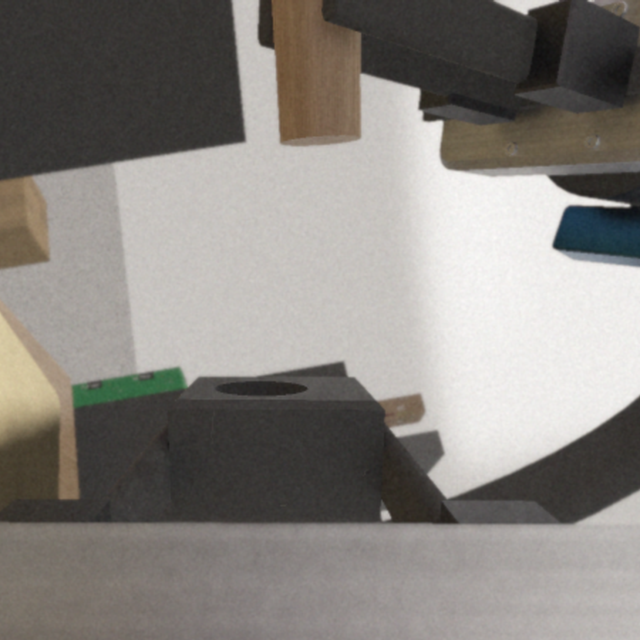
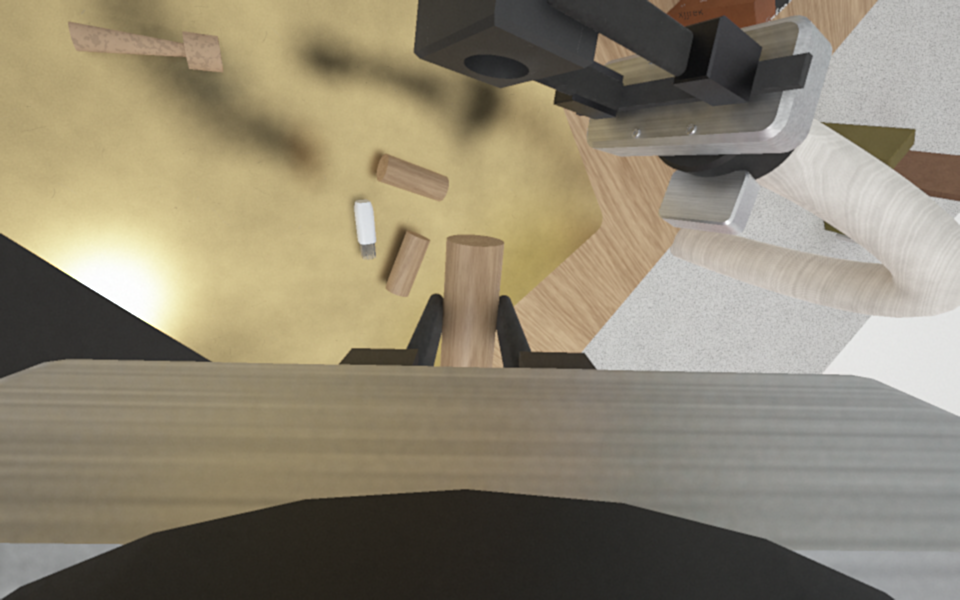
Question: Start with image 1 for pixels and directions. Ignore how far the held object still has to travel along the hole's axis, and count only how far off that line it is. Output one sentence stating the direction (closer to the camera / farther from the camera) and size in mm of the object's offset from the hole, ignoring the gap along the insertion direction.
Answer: The object is 10.9 mm farther from the camera.

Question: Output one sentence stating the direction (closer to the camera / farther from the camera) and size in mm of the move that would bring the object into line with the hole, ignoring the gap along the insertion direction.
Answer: Move it 10.9 mm closer to the camera.

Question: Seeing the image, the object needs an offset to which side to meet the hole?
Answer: The left

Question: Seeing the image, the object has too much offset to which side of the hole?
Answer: The right

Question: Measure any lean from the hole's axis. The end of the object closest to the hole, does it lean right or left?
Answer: It leans right.

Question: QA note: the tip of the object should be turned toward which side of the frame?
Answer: Left

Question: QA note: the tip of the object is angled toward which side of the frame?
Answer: Right

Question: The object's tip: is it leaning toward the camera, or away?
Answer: away

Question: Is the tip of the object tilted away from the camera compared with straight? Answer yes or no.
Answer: yes
